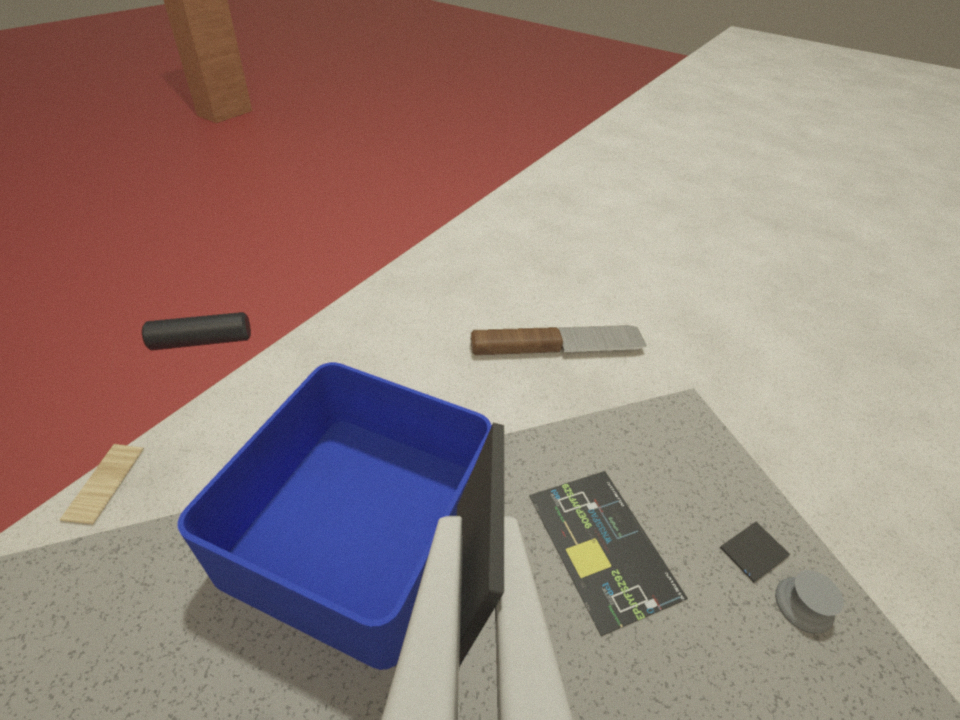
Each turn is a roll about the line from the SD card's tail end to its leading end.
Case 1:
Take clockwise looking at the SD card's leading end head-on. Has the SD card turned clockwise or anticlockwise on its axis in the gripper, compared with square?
Anticlockwise

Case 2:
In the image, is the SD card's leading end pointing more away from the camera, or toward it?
Away
